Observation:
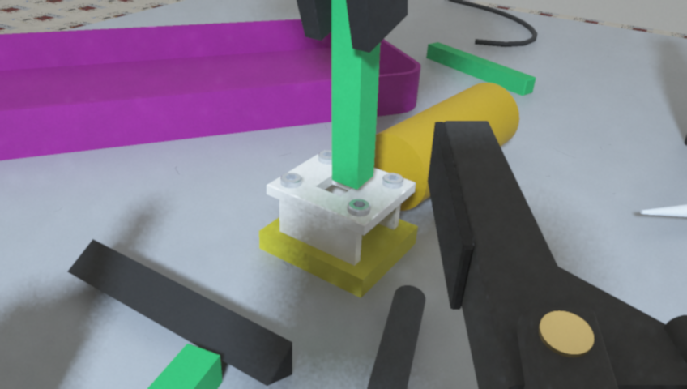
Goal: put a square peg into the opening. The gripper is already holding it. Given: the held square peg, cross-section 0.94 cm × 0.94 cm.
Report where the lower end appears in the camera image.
(352, 179)
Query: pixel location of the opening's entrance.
(336, 185)
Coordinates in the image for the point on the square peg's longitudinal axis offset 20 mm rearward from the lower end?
(354, 122)
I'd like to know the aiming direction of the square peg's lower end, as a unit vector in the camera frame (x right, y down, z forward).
[-0.01, 0.82, 0.57]
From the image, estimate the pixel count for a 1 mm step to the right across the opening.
3.2
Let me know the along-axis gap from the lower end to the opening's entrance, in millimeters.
2.6
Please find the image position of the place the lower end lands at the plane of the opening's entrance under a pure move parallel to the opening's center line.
(352, 186)
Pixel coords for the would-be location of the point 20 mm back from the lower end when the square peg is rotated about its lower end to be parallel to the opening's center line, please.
(356, 120)
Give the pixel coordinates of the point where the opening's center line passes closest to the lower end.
(337, 178)
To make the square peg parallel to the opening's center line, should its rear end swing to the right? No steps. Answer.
Yes
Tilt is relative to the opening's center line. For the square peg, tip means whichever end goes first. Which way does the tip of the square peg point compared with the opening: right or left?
Right
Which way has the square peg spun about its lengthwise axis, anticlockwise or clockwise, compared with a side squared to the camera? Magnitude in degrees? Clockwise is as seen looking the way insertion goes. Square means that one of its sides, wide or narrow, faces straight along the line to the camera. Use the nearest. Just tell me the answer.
33° clockwise
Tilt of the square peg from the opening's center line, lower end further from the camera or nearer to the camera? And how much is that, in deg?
3° further
